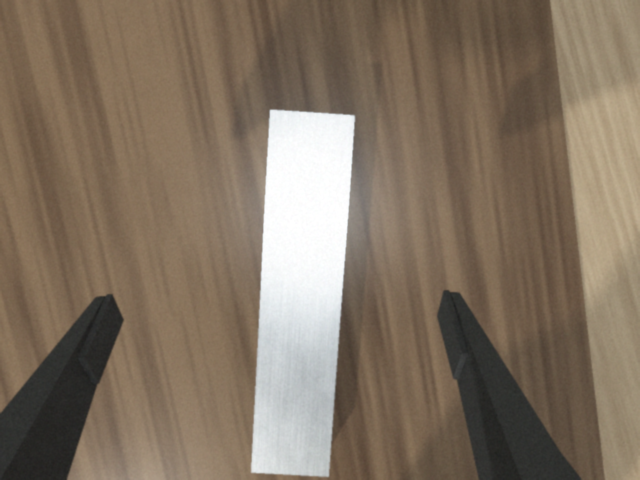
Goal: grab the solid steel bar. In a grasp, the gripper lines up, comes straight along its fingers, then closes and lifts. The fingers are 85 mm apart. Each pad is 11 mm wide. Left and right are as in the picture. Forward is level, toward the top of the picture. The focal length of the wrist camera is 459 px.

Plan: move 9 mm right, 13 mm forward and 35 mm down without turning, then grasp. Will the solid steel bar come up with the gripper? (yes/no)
yes

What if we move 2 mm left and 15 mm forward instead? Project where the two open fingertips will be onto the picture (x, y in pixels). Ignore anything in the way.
(107, 248) and (432, 245)

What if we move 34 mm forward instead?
(112, 178) and (443, 175)

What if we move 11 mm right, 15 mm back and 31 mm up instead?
(113, 419) and (535, 413)
